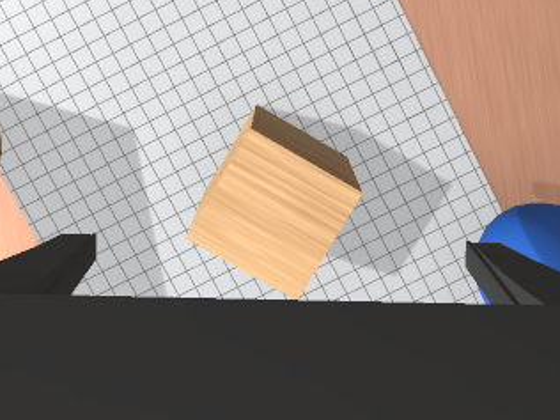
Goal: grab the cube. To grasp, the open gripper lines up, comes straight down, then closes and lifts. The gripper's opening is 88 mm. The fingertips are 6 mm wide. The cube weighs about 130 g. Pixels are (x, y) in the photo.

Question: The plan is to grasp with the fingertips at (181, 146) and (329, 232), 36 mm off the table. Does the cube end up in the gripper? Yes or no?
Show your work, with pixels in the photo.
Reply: Way in: clear.
The fingers overlap it by 24 mm from their tips.
Width at the pads: 60 mm
Once gripped, the pads press on it head-on.
Weight: about 130 g
Center of mass: (274, 193), 2 mm horizontally from the middle of where it's gripped
The pads can hold that.
Answer: Yes
